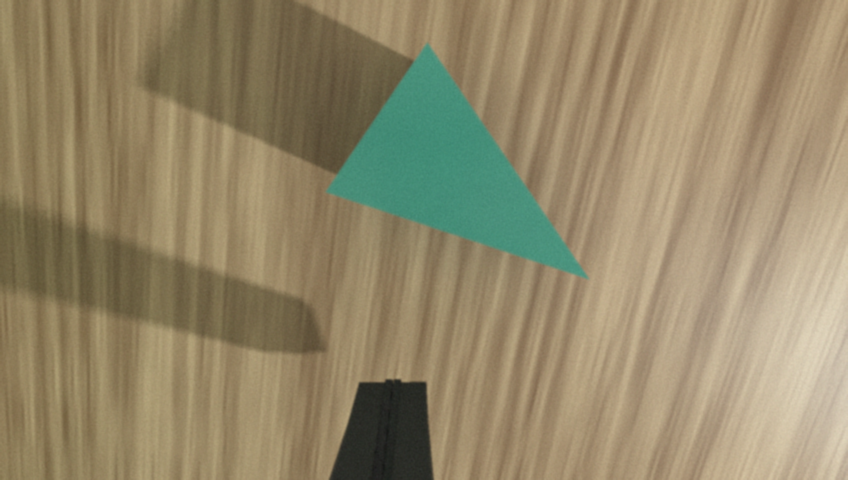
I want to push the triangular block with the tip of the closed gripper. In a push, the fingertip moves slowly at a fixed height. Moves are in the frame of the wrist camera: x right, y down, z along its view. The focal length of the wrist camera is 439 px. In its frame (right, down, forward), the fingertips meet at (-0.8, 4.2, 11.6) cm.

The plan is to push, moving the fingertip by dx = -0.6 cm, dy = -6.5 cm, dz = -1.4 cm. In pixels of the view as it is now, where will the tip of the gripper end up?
(365, 143)

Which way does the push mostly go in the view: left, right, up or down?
up

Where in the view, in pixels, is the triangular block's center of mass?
(446, 171)

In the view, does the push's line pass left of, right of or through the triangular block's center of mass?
Left of it

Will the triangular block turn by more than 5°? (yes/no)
yes
